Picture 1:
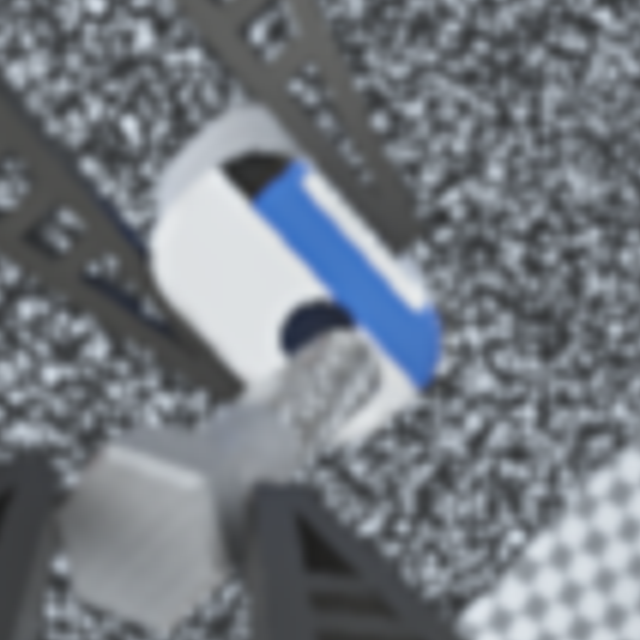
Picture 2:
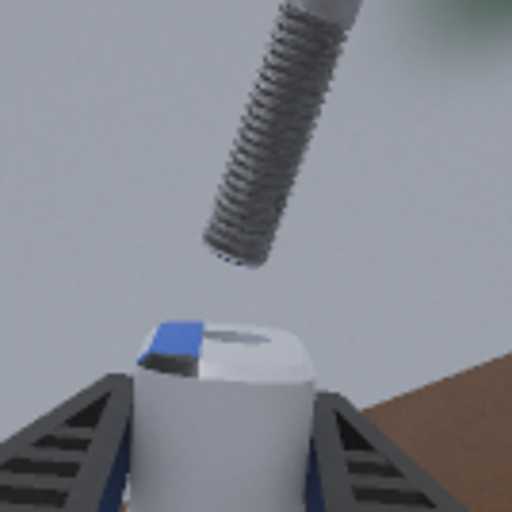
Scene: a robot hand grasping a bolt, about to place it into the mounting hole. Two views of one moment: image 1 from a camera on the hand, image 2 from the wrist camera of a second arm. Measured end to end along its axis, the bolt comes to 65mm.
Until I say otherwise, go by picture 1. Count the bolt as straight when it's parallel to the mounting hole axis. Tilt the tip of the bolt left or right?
Left
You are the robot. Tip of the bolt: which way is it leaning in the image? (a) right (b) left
a
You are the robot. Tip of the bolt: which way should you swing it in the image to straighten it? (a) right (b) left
b
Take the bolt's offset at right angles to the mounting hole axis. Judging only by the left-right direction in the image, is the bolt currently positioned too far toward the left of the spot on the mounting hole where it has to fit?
No
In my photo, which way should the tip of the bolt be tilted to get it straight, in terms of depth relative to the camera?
Toward the camera
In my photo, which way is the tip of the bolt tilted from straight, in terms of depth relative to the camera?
Away from the camera
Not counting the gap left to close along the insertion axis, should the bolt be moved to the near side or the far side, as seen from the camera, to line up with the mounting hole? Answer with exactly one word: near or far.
near
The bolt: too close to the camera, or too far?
Too far
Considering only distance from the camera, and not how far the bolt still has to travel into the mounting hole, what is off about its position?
It is too far from the camera
